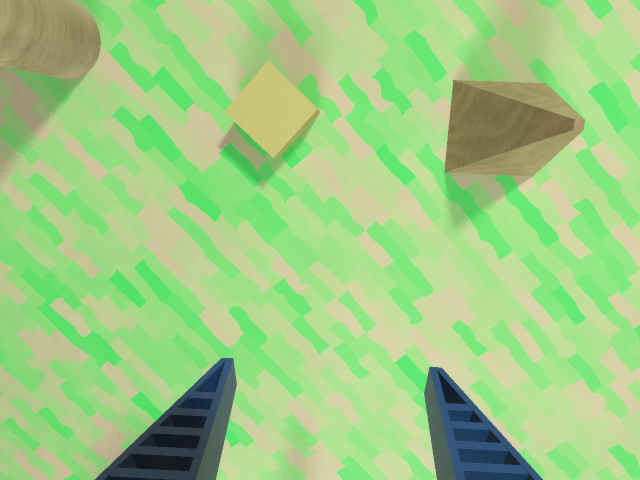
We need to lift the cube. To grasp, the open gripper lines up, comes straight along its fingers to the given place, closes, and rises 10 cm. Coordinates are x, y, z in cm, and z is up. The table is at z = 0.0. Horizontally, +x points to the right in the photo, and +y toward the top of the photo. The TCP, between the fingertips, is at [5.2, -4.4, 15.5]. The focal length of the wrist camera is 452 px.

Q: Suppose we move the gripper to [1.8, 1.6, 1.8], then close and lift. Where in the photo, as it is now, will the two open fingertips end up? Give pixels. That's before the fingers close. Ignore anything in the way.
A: [226, 149] and [325, 152]

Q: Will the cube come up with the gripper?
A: No.

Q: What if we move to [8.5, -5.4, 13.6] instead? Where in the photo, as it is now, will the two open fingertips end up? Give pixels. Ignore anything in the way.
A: [348, 369] and [515, 377]

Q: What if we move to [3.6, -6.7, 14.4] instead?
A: [200, 414] and [368, 422]

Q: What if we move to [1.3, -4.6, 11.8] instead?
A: [157, 322] and [304, 328]

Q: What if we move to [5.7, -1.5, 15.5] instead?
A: [249, 275] and [451, 283]

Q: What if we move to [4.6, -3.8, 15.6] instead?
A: [216, 351] and [409, 359]

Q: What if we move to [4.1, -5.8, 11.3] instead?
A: [233, 347] and [376, 353]

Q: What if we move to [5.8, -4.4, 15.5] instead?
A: [258, 372] and [450, 380]
